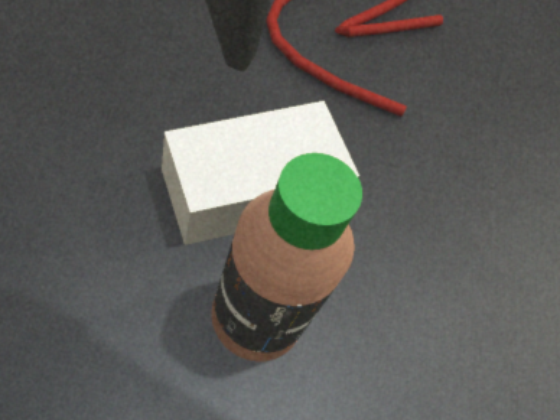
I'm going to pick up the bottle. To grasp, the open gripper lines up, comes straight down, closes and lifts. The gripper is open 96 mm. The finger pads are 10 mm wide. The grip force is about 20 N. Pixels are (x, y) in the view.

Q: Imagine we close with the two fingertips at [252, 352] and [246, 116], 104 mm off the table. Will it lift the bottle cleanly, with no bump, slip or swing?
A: No
